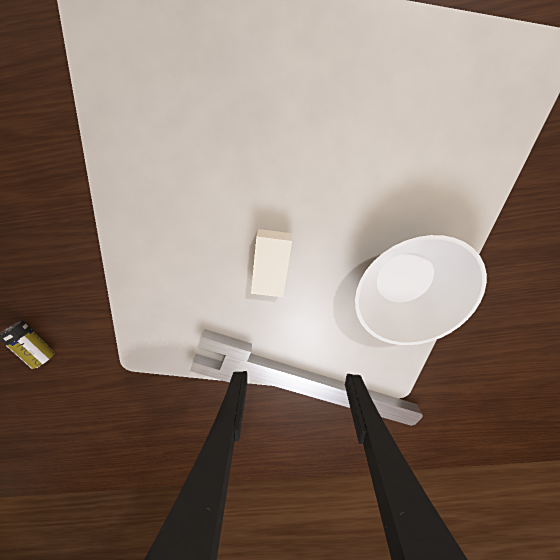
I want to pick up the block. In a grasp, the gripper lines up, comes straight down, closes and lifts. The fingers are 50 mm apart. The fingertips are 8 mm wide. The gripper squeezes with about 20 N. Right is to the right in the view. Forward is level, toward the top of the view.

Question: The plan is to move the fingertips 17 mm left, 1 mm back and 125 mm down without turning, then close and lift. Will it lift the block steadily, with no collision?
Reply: No.

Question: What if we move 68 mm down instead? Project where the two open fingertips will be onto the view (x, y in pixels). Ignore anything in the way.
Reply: (257, 304) and (327, 306)

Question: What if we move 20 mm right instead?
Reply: (286, 376) and (383, 379)

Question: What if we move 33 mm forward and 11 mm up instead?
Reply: (240, 339) and (358, 342)

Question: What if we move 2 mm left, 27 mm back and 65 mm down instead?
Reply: (256, 335) and (322, 337)
